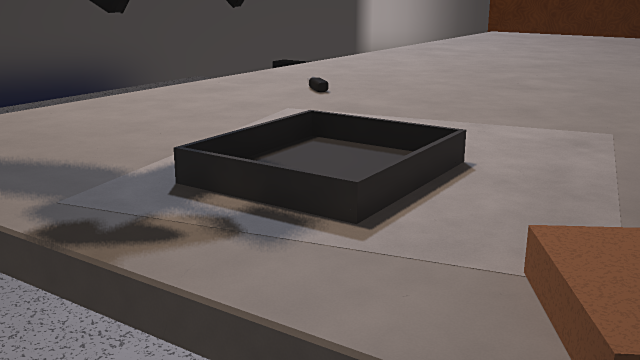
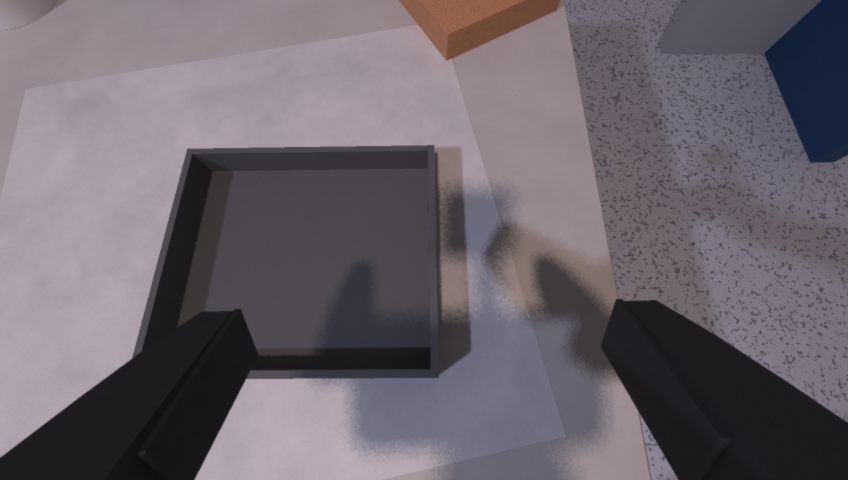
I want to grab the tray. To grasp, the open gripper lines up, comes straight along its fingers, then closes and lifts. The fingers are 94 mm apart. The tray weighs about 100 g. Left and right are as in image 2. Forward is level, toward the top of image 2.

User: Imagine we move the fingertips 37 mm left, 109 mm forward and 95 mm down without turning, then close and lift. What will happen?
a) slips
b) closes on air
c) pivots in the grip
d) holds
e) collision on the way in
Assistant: d

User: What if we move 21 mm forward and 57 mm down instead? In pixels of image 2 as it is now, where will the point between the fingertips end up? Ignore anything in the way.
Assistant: (428, 290)

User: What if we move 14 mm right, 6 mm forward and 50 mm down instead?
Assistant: (462, 324)

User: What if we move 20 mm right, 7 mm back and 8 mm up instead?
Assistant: (514, 352)

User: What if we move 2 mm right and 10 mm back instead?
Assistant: (434, 367)
